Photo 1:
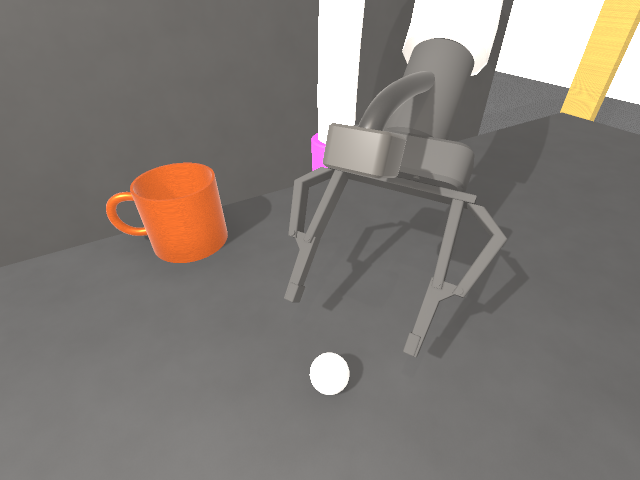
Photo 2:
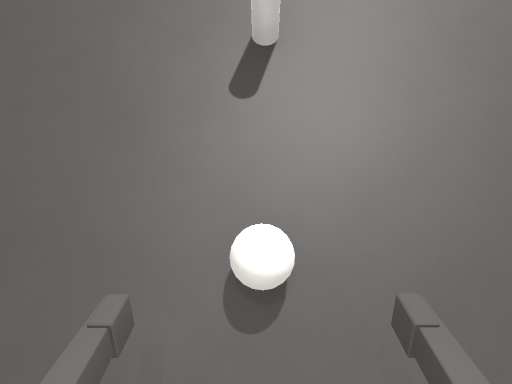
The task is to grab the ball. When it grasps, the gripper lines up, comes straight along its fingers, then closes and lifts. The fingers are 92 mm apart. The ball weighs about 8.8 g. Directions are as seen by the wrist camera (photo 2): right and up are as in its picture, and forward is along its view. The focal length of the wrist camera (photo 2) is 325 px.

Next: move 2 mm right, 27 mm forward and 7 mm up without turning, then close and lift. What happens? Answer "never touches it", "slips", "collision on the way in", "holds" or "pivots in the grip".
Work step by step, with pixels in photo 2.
Open fingertips: (161, 270) and (372, 269)
Their height above the table: 24 mm
Way in: clear.
The fingers overlap it by 3 mm from their tips.
They meet a corner or a slope.
That's too steep for friction to hold.
Answer: slips

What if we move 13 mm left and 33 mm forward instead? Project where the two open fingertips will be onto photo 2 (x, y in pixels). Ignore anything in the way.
(130, 284) and (332, 283)
